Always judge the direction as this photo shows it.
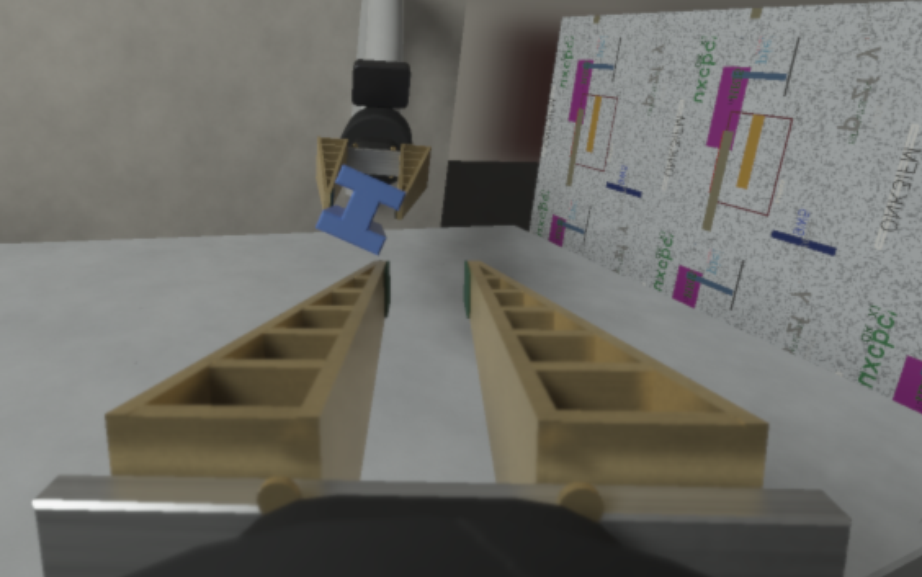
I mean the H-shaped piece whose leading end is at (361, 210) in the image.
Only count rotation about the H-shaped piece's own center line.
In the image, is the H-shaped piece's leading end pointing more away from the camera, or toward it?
Toward
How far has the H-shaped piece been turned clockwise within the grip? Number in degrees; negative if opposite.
19
